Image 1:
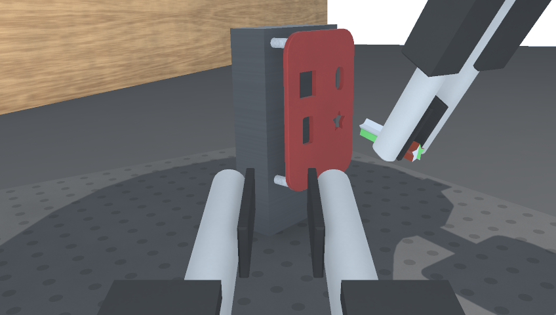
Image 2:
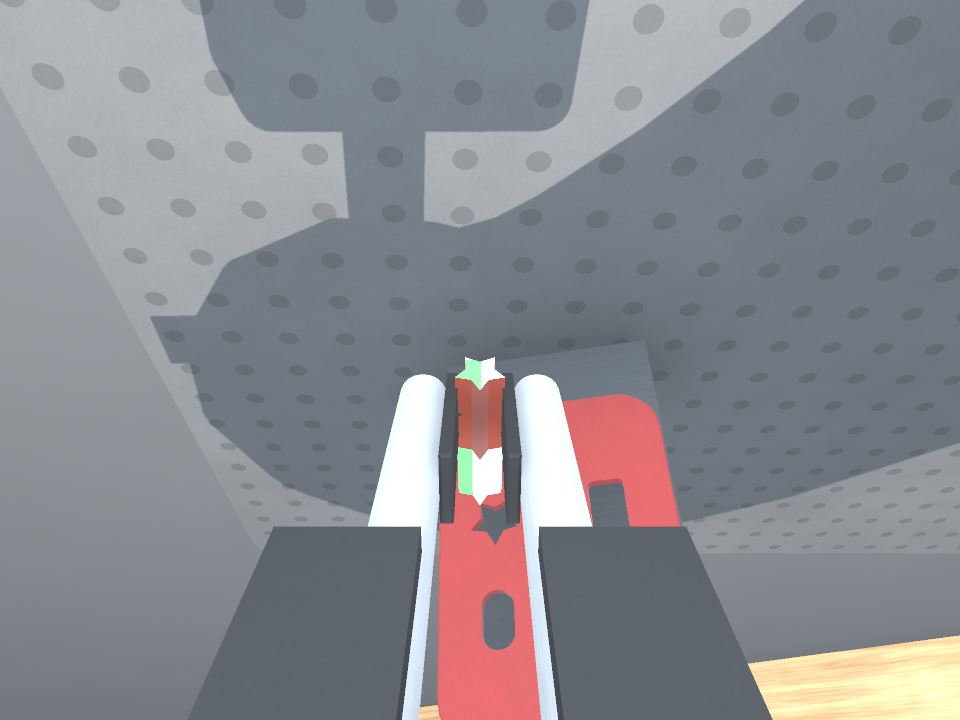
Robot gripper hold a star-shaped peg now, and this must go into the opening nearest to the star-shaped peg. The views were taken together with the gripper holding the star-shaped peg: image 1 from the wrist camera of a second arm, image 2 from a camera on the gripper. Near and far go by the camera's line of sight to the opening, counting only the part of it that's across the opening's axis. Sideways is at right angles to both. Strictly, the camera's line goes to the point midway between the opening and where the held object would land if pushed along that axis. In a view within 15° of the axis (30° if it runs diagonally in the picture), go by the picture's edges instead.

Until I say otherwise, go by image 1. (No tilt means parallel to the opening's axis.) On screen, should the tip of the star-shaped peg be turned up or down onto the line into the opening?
down

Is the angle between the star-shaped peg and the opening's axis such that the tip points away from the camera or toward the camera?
away

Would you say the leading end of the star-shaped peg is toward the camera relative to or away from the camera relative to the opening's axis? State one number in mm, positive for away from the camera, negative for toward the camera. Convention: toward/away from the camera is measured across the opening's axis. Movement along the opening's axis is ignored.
0.3
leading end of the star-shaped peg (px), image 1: (364, 126)
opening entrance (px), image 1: (339, 121)
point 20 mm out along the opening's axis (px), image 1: (368, 125)
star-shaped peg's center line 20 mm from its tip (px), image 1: (391, 140)
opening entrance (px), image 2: (494, 519)
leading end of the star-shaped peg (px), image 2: (479, 487)
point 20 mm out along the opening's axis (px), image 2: (478, 486)
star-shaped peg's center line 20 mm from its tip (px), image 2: (479, 432)
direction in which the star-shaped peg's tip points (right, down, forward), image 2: [0.00, 0.73, 0.68]
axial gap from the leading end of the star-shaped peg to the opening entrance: 17.7 mm
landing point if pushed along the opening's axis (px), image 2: (494, 516)
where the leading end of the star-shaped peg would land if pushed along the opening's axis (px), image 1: (339, 122)

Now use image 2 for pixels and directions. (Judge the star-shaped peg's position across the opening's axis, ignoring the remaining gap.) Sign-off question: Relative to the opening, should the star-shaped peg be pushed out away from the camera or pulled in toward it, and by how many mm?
In toward the camera, 0.9 mm

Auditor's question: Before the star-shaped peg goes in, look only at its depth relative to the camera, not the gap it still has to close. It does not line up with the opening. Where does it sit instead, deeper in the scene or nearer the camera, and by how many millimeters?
Deeper in the scene, 0.9 mm

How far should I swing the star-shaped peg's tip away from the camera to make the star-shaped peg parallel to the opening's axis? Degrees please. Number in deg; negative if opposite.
5

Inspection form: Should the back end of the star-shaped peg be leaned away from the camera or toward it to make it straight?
The back end should be leaned 5° toward the camera.
